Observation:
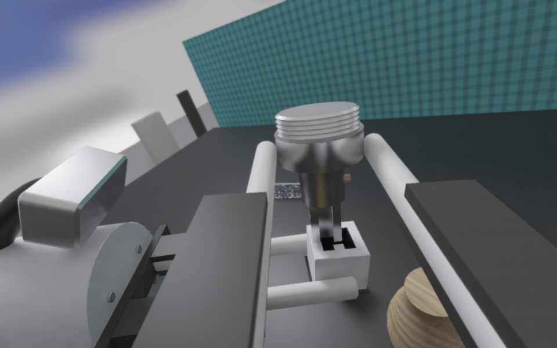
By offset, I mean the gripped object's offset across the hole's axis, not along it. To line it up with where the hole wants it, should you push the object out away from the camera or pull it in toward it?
Pull in
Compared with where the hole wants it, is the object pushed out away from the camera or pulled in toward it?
Pushed out
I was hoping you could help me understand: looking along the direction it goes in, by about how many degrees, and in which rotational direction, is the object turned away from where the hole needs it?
5° clockwise
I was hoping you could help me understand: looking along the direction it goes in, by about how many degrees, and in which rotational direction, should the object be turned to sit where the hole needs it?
5° counterclockwise
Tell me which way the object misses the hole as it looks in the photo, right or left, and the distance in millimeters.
Left, 5.6 millimeters
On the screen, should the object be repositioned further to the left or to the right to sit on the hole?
It should be repositioned further to the right.
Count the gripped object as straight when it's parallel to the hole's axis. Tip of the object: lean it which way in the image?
Left
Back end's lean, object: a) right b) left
b
